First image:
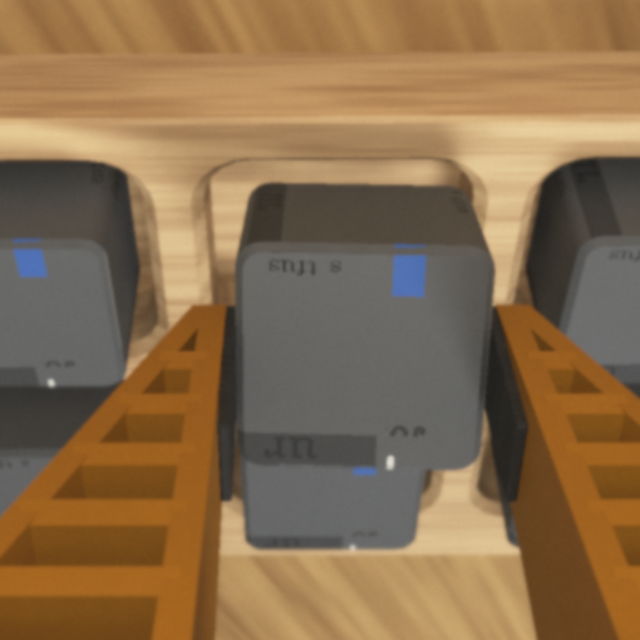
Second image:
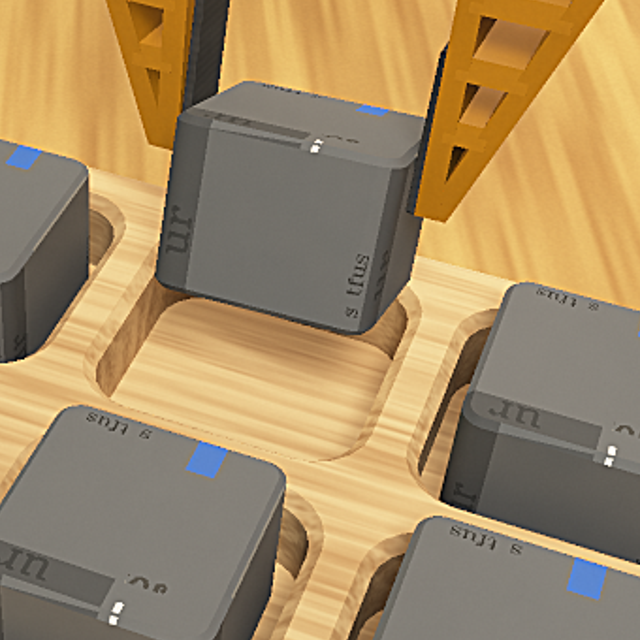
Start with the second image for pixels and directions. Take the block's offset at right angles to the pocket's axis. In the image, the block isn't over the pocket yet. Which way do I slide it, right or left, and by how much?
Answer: Left, 3 mm
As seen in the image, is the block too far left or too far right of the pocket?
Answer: Too far right
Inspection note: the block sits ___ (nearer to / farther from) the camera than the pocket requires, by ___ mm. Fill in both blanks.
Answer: Farther from, 3 mm
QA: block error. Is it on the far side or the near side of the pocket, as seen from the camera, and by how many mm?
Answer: Far side, 3 mm
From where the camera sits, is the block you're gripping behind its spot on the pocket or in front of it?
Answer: Behind
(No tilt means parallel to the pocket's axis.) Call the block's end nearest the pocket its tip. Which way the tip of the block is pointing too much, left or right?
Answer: It points too much to the left.
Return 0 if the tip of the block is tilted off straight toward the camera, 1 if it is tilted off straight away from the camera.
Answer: 0
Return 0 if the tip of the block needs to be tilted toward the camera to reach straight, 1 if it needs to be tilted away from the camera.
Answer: 1
